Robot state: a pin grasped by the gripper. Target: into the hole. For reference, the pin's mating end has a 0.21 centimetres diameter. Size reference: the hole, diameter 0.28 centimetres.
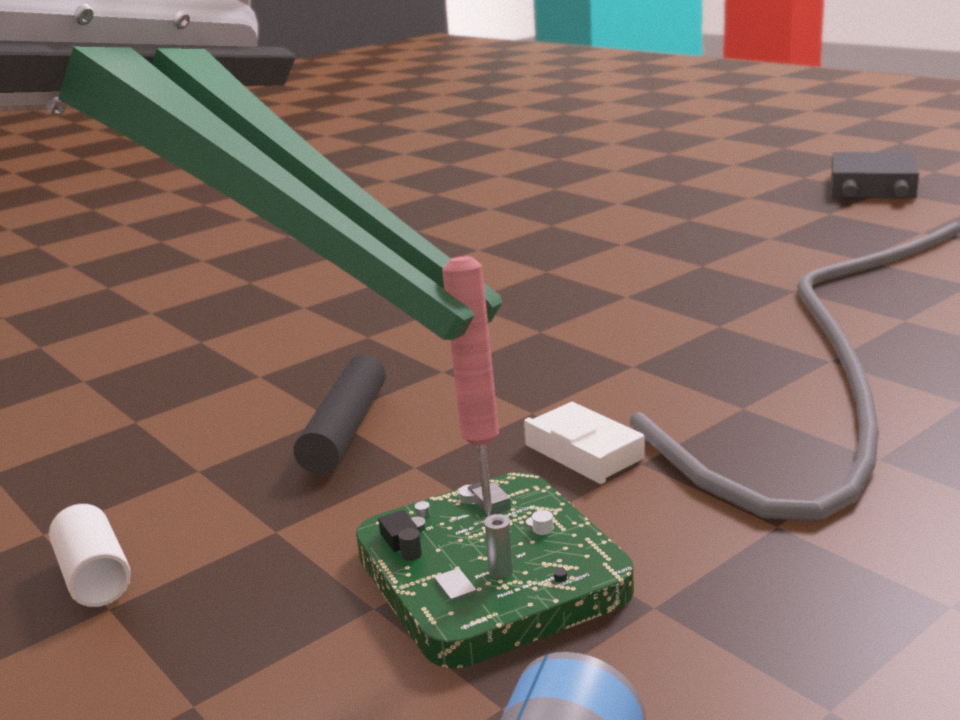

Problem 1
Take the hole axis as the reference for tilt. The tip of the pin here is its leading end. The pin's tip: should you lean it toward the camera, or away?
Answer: away
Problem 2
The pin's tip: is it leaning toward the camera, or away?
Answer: toward
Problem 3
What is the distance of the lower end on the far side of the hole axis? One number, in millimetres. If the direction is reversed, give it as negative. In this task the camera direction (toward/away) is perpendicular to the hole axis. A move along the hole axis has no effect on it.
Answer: 0.9
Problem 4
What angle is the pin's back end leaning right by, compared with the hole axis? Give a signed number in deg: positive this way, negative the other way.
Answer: -1
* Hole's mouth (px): (497, 521)
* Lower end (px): (488, 516)
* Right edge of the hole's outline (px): (502, 520)
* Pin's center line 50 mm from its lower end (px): (467, 319)
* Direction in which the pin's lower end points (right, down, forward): [0.10, 0.96, 0.27]
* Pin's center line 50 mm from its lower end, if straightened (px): (473, 329)
